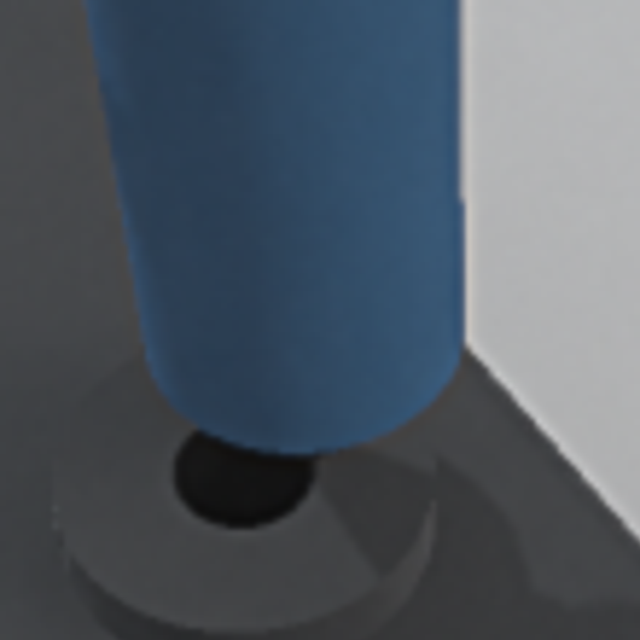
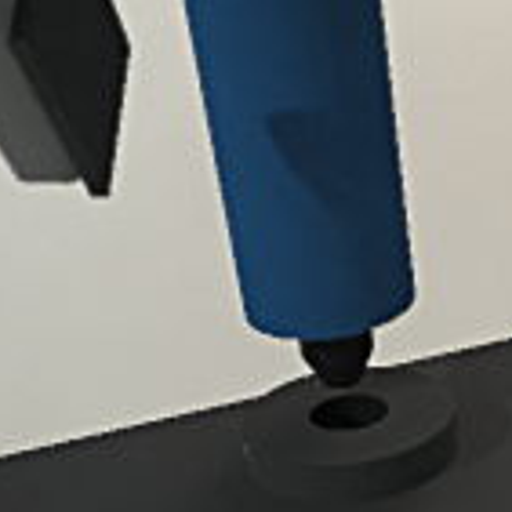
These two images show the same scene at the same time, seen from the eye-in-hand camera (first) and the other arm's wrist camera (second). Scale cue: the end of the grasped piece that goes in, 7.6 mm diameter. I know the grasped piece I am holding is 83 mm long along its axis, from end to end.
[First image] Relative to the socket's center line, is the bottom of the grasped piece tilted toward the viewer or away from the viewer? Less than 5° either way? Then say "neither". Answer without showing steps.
neither

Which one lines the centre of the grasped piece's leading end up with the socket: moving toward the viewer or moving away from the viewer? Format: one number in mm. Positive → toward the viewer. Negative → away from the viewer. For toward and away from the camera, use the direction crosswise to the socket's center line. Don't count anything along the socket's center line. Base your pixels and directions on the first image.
1.3

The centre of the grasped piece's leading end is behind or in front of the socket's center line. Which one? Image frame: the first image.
behind

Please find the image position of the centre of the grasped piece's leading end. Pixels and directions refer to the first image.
(314, 430)

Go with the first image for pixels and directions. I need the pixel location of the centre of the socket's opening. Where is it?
(243, 470)

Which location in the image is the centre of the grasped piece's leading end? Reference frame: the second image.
(342, 380)

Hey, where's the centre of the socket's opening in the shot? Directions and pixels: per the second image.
(349, 411)

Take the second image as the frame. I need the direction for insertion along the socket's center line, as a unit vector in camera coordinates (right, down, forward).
[0.07, 0.87, 0.49]

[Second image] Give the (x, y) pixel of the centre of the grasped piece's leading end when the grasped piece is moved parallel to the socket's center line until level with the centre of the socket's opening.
(344, 393)

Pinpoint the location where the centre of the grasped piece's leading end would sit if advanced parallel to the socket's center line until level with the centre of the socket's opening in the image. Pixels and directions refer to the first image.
(314, 448)
